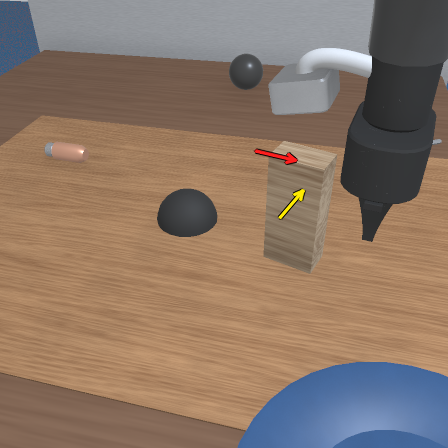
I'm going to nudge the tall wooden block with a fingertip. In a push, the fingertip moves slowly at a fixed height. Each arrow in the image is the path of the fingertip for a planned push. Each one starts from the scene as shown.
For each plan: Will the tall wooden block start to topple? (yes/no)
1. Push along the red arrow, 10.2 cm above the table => yes
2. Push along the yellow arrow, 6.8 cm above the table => yes
